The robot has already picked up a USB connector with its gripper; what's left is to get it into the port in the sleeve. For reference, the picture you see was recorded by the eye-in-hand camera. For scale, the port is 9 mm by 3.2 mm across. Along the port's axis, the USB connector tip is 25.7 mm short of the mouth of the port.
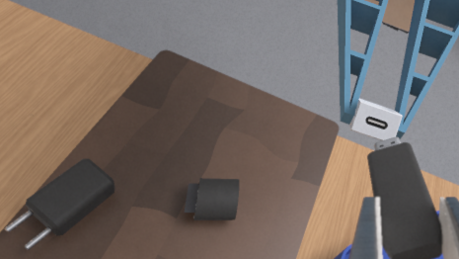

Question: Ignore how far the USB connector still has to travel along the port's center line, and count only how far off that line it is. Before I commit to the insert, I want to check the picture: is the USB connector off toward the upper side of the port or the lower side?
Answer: It's off toward the lower side in the picture.

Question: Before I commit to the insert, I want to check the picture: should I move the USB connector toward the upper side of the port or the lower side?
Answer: Move it toward the upper side in the picture.
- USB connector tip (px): [386, 142]
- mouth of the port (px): [376, 122]
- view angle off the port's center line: 9 degrees

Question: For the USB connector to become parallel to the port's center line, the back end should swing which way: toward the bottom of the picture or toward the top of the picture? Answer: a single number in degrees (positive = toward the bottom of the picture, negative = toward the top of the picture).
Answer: -19

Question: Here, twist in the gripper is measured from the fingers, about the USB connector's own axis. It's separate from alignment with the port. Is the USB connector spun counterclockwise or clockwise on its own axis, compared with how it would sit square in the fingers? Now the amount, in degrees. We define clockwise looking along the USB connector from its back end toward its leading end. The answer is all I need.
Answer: counterclockwise, 15 degrees
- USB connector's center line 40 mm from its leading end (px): [410, 230]

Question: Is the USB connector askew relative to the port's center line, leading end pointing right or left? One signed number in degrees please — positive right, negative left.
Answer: -1

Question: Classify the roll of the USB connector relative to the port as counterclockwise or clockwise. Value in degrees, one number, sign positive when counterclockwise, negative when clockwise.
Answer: +36
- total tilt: 19 degrees
